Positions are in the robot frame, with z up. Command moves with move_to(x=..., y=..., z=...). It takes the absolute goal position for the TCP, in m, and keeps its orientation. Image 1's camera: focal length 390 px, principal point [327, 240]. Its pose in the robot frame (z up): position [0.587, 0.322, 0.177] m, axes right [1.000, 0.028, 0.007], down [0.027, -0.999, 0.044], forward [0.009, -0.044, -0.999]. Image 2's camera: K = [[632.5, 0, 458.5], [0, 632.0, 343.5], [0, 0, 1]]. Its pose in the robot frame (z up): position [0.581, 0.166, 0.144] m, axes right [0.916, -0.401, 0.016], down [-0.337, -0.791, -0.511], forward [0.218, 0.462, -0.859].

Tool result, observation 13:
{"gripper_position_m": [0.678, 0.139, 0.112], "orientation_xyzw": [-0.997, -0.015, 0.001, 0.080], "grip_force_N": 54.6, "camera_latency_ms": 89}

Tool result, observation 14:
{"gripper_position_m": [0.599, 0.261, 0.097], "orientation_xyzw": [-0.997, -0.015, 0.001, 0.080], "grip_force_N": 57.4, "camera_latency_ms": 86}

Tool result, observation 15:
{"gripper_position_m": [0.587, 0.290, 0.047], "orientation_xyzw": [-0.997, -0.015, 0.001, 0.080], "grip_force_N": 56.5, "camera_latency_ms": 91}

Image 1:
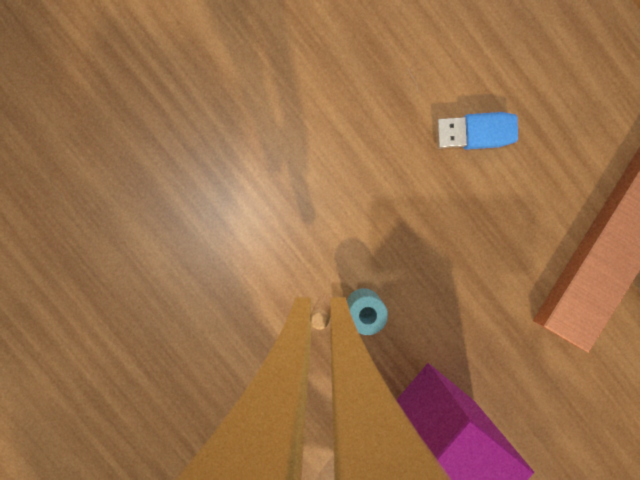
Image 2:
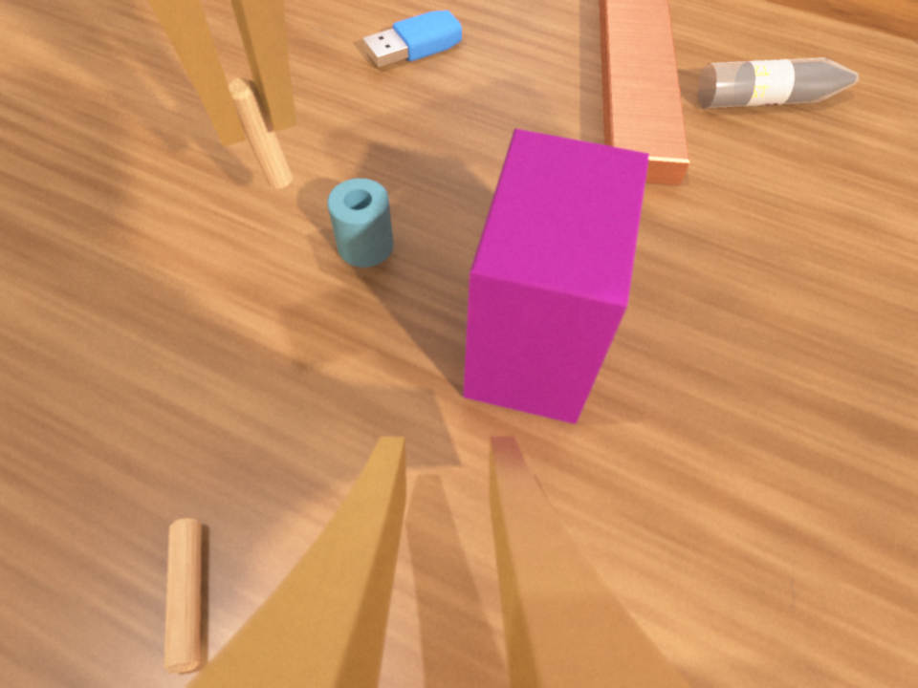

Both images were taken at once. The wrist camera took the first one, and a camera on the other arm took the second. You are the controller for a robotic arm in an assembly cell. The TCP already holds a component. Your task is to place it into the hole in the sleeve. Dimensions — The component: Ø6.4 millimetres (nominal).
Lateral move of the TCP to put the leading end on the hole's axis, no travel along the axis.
move_to(x=0.604, y=0.283, z=0.047)
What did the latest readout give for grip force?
56.5 N
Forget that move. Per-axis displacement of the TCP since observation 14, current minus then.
[-0.012, 0.029, -0.050]
